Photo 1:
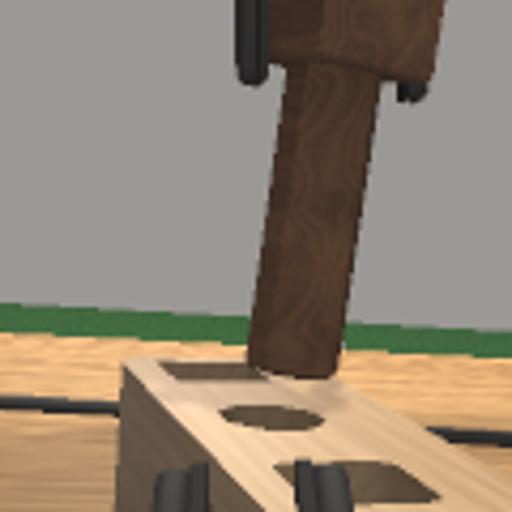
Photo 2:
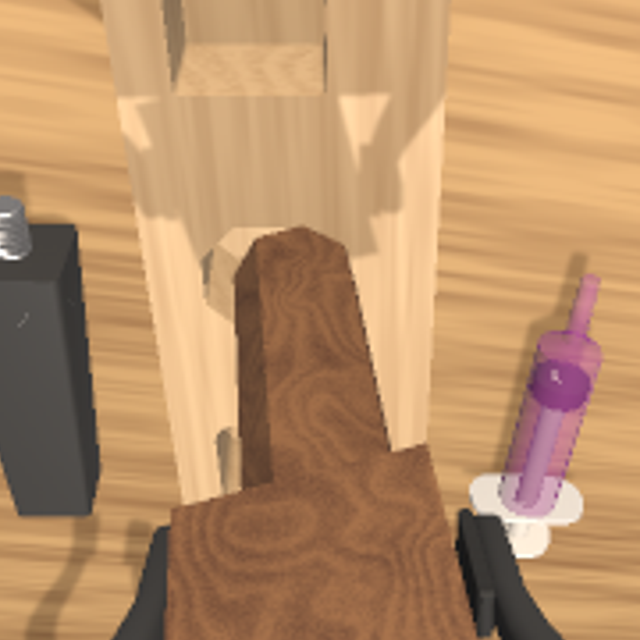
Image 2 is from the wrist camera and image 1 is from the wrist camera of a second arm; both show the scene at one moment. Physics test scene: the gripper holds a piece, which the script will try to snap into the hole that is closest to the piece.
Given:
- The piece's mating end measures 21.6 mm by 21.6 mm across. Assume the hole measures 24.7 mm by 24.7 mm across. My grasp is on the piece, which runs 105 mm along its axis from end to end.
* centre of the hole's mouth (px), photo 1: [271, 417]
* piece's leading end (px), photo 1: [291, 371]
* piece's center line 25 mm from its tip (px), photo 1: [305, 270]
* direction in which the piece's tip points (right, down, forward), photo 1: [-0.15, 0.98, 0.13]
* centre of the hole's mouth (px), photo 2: [264, 281]
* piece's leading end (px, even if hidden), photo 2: [295, 277]
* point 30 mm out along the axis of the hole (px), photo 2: [259, 371]
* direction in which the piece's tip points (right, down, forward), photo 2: [-0.13, -0.63, 0.77]
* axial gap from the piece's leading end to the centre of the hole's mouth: 10 mm
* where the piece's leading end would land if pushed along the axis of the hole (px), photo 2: [295, 251]
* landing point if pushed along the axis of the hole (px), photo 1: [287, 410]
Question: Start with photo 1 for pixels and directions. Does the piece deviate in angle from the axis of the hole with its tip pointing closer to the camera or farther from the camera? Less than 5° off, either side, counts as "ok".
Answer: ok
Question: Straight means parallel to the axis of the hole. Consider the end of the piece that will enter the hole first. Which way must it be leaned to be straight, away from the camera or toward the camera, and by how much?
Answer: Away from the camera, 2°
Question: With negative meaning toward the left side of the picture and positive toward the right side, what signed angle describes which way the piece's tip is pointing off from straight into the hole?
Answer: -4°
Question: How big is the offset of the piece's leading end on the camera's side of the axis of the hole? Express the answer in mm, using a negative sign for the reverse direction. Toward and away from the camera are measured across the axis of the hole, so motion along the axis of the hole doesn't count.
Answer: -9
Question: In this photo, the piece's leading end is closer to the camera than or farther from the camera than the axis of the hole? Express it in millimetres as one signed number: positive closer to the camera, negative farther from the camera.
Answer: -9
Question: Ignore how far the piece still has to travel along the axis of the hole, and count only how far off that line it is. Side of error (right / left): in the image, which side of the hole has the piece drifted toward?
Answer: Right
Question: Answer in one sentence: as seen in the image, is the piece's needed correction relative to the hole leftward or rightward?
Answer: Its needed correction is leftward.
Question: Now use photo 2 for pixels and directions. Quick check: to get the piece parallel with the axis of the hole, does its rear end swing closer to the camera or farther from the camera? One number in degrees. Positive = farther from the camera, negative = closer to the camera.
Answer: +1
